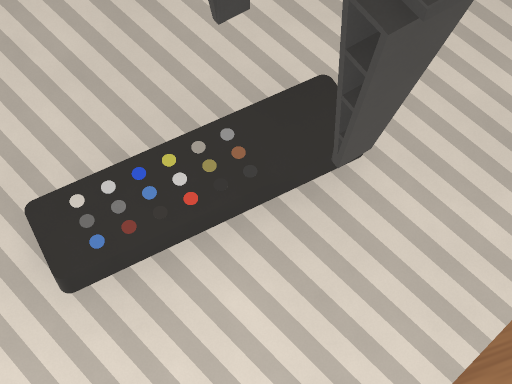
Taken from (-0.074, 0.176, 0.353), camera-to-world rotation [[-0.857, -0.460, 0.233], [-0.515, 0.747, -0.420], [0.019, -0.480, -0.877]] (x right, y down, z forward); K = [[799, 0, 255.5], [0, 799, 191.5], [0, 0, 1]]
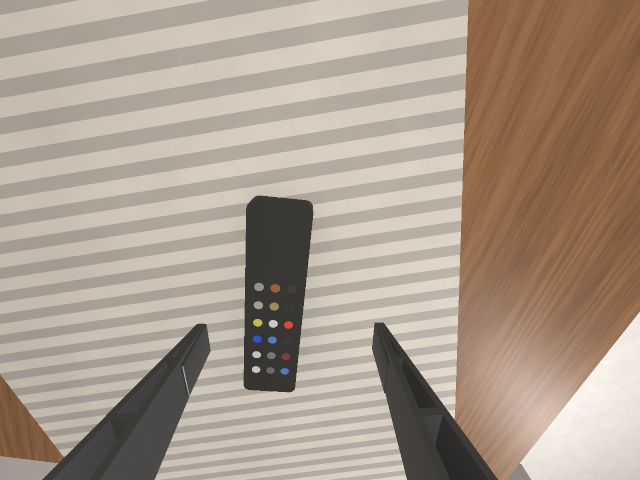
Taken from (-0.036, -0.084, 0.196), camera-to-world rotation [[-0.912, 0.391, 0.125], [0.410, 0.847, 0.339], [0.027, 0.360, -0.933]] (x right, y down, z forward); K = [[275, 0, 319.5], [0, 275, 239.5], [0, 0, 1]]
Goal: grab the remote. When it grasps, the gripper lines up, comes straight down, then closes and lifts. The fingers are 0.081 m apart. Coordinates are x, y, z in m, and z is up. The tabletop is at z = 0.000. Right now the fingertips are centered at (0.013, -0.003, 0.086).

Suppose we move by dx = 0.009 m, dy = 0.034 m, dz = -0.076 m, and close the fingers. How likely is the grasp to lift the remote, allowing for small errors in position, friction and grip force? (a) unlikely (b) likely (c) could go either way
a
